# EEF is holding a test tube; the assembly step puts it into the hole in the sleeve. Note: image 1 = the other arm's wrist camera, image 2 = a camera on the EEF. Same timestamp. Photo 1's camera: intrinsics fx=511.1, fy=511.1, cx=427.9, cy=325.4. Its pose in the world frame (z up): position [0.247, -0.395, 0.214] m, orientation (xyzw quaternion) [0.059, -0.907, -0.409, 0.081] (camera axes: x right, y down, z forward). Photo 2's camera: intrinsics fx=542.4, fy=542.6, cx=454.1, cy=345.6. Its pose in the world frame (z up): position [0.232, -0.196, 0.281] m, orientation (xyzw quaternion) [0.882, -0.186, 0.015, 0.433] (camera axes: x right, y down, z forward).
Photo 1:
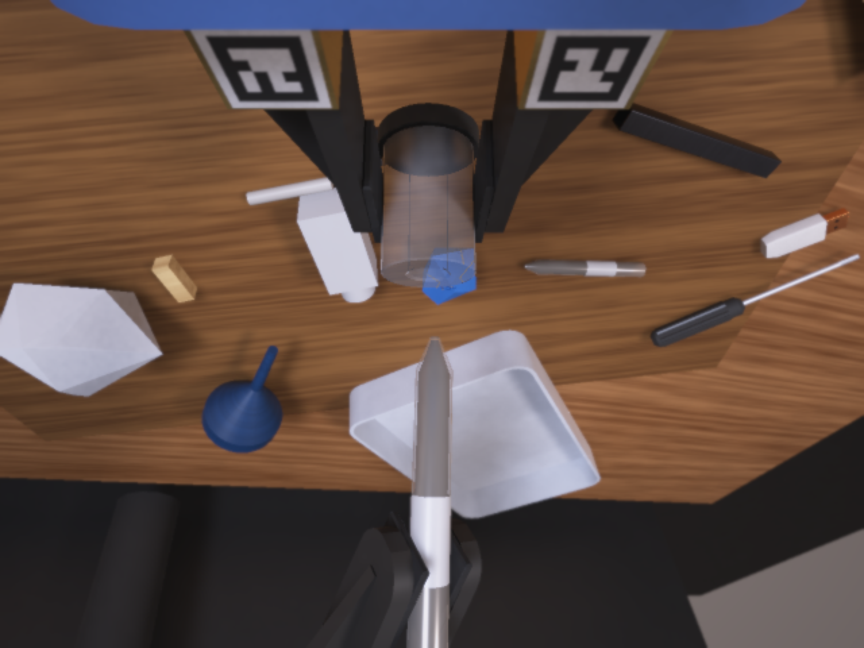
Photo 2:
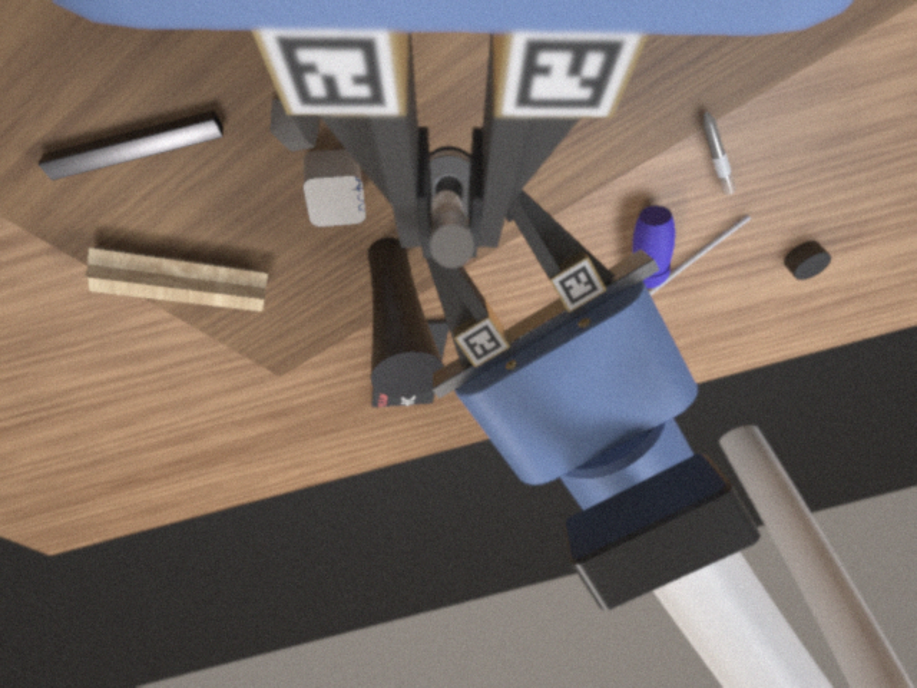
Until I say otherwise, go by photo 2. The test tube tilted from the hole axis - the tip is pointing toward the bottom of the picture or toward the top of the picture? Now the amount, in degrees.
Down, 1°
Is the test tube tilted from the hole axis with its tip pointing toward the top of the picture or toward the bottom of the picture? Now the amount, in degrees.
Down, 1°
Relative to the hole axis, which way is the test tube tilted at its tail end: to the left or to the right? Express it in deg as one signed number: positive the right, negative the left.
1
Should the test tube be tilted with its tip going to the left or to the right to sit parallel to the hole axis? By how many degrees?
Right, 1°
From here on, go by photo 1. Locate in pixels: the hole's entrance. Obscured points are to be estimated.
(428, 274)
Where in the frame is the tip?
(435, 337)
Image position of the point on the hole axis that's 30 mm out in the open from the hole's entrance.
(428, 397)
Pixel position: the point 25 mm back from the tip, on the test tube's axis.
(432, 444)
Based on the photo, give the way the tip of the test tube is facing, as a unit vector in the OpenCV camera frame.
[0.03, -0.98, 0.20]
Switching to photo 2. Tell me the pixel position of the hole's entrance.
(448, 190)
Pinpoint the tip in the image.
(446, 202)
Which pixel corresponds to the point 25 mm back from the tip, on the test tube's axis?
(447, 213)
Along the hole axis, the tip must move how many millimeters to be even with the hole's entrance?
15.9 mm
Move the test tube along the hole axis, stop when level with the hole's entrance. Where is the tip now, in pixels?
(446, 195)
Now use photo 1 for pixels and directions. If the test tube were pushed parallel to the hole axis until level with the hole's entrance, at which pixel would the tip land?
(434, 273)
